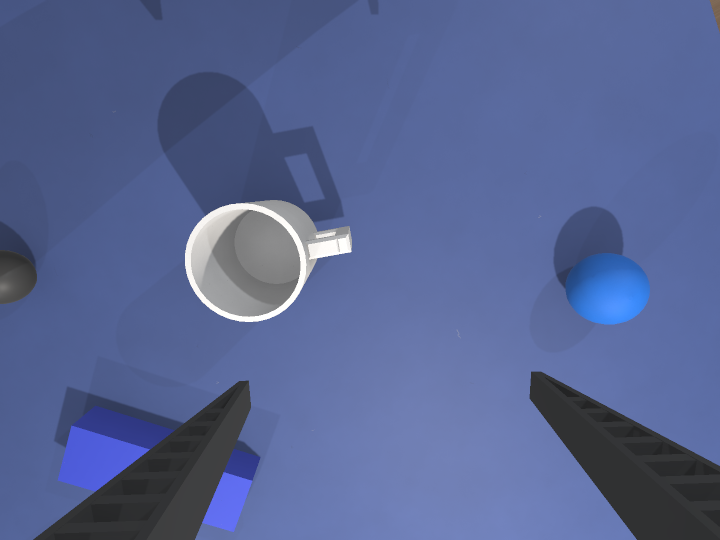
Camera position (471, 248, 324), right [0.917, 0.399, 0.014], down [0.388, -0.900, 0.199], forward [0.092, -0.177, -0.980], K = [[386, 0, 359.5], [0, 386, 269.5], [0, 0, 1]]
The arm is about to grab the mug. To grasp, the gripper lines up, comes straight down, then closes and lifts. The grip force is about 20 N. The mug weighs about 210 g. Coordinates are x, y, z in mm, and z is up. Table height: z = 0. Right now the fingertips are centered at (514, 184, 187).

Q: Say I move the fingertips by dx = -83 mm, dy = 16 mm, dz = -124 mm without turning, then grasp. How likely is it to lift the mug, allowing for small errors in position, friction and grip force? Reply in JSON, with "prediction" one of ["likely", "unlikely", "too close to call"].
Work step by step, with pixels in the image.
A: Open fingertips: (190, 235) and (352, 231)
Their height above the table: 63 mm
Way in: clear.
The fingers overlap it by 29 mm from their tips.
Width at the pads: 98 mm
Once gripped, the pads press on it about 15° from head-on.
Weight: about 210 g
Center of mass: (273, 250), 17 mm horizontally from the middle of where it's gripped
The pads can hold that.
Answer: {"prediction": "likely"}
